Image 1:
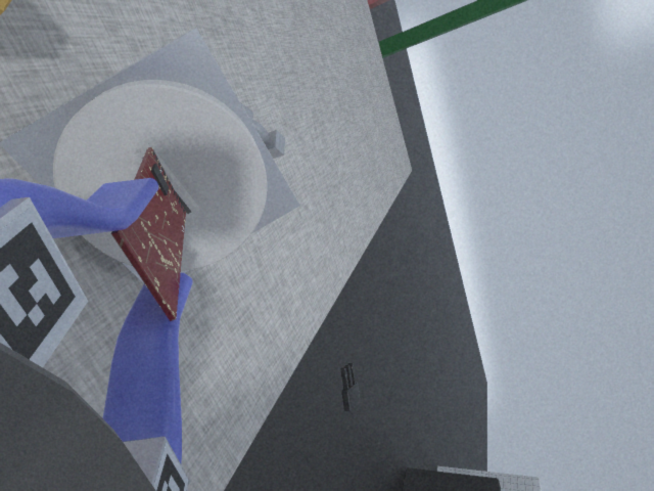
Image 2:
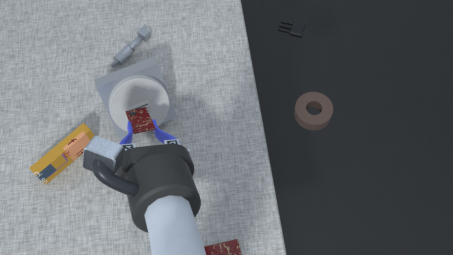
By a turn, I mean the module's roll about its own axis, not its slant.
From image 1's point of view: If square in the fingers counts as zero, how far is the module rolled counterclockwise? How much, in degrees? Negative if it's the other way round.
8
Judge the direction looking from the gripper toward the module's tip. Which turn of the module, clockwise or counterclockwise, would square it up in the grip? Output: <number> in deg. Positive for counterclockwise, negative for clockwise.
-8
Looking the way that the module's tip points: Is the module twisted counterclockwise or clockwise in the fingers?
Counterclockwise
